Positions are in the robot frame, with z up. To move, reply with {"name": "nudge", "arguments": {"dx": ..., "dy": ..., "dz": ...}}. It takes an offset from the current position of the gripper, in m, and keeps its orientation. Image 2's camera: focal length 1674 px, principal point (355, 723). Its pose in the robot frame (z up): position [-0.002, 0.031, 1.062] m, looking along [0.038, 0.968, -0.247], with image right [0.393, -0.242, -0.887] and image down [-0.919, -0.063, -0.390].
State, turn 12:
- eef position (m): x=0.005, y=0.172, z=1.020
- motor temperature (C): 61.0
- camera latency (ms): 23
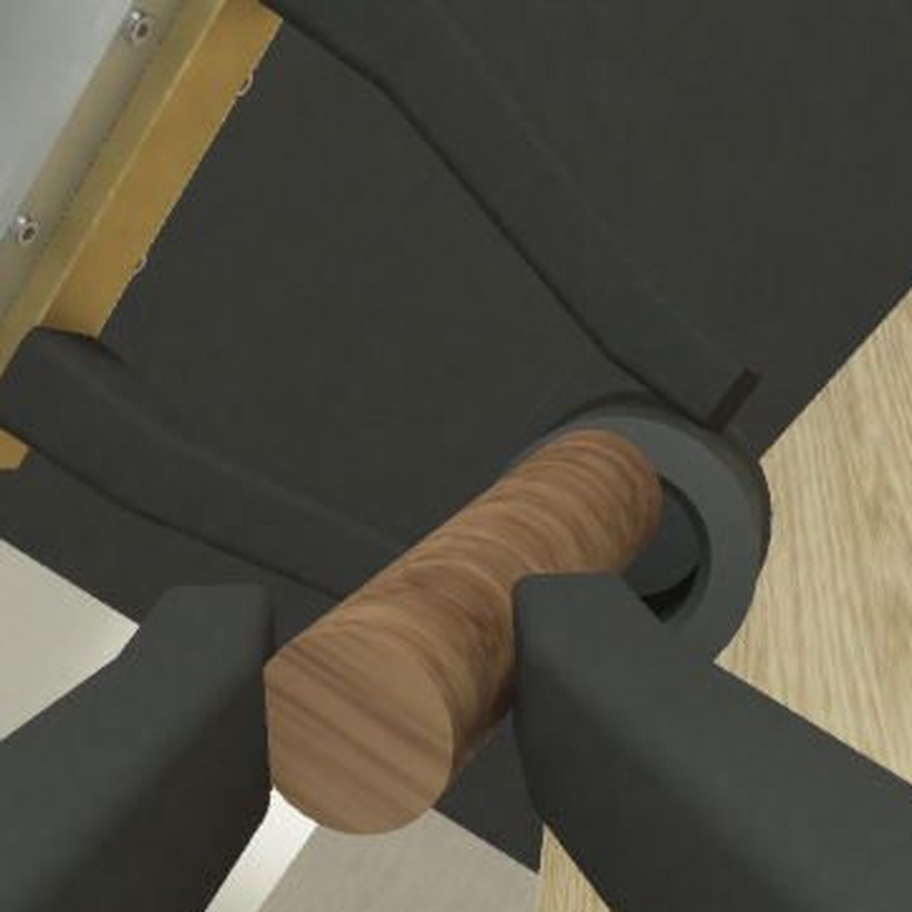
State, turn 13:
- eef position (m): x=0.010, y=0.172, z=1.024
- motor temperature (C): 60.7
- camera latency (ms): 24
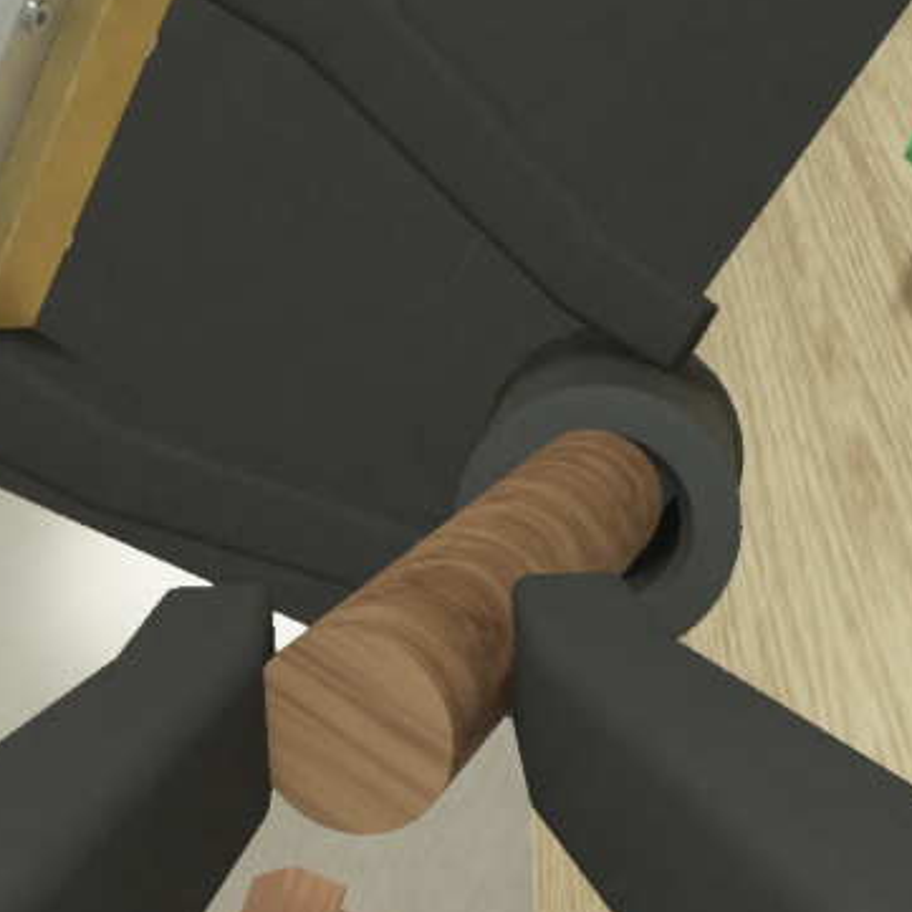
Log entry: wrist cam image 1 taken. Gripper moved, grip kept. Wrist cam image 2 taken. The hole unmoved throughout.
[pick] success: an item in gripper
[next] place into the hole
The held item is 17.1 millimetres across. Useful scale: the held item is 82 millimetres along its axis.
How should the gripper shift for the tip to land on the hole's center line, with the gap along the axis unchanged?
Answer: {"name": "nudge", "arguments": {"dx": -0.005, "dy": 0.002, "dz": -0.003}}
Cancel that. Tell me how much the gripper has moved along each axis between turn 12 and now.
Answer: x=0.005, y=0.000, z=0.004
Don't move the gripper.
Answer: {"name": "nudge", "arguments": {"dx": 0.000, "dy": 0.000, "dz": 0.000}}
